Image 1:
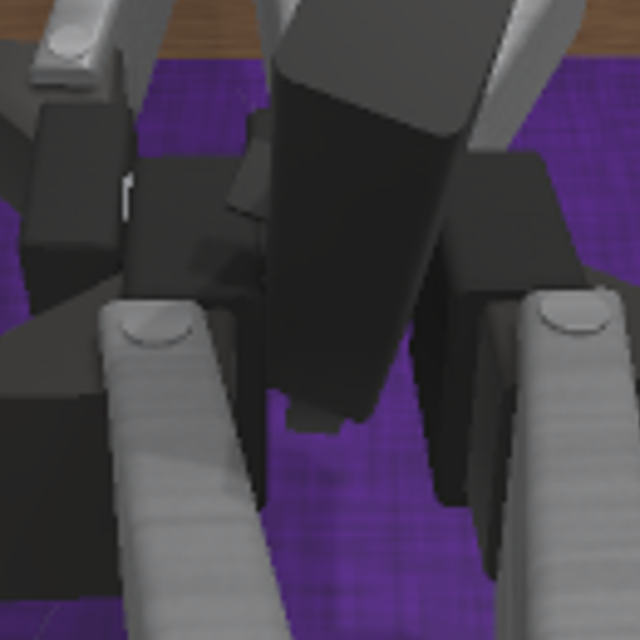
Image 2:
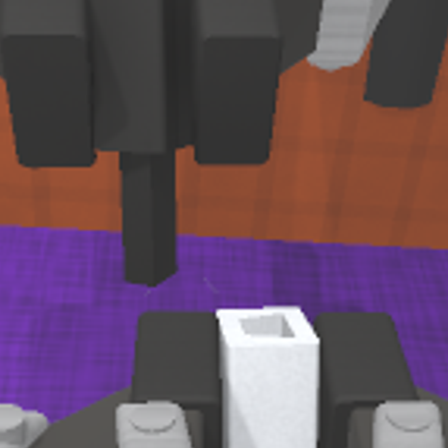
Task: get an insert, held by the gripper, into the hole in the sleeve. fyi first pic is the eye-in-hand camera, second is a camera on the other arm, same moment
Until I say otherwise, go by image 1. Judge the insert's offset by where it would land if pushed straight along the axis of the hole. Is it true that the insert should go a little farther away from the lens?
Yes
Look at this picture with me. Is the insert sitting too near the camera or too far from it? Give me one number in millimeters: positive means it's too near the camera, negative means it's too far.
+16.6 mm
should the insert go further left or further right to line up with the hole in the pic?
further left
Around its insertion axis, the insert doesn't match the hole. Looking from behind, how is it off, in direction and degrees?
Clockwise by 24.0°
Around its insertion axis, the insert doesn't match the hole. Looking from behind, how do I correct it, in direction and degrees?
Counter-clockwise by 24.0°
